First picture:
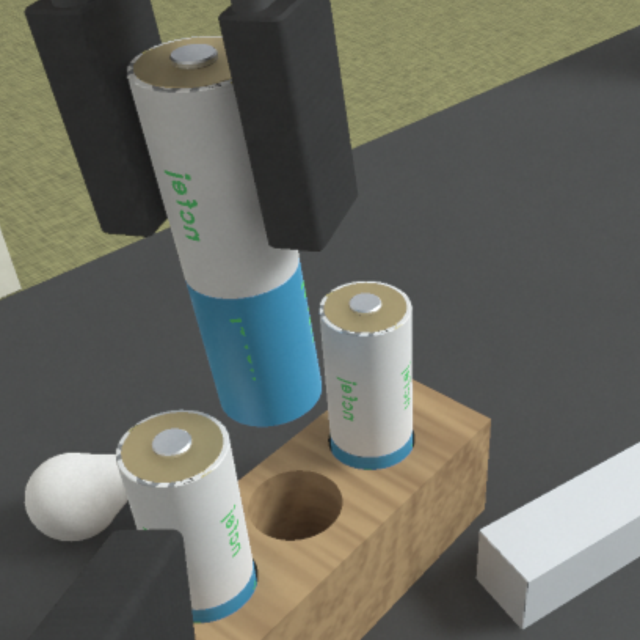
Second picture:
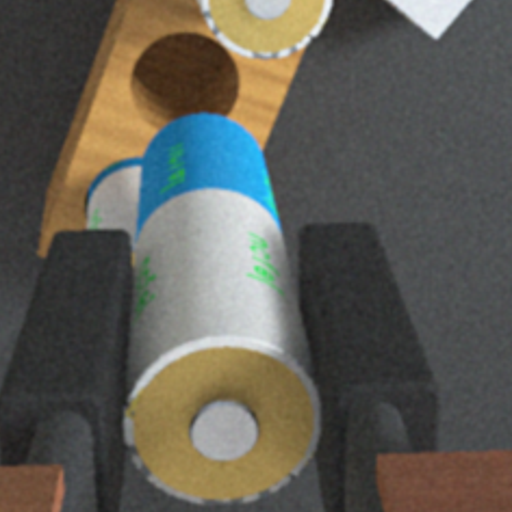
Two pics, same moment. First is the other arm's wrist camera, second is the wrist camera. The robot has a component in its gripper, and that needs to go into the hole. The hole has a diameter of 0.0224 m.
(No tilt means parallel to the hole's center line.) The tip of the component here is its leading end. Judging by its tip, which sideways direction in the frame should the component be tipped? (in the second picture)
Left
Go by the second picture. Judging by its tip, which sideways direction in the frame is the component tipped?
Right
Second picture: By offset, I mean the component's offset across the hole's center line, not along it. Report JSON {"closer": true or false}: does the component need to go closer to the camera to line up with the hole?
{"closer": true}
